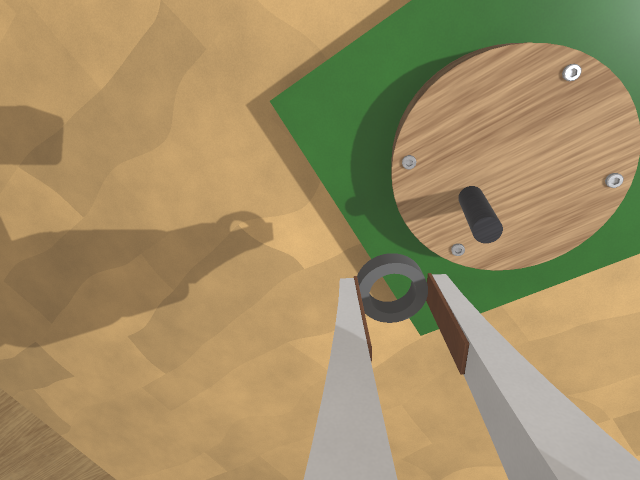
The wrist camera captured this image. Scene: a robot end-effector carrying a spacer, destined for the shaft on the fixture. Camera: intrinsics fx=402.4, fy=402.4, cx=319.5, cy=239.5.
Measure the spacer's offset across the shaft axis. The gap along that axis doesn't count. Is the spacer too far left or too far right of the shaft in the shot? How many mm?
Left, 39.2 mm
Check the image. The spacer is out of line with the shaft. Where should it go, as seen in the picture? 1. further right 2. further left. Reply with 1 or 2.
1
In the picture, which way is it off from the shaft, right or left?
left
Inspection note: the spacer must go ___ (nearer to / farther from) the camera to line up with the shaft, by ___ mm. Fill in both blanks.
Nearer to, 6.4 mm
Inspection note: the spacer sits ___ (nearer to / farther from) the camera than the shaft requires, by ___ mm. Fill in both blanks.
Farther from, 6.4 mm
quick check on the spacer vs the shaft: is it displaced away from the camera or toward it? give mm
away from the camera, 6.4 mm
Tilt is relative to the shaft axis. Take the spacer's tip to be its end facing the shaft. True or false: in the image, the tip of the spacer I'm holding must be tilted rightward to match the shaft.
True
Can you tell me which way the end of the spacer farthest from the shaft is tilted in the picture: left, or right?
Right
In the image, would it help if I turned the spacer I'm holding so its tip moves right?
Yes
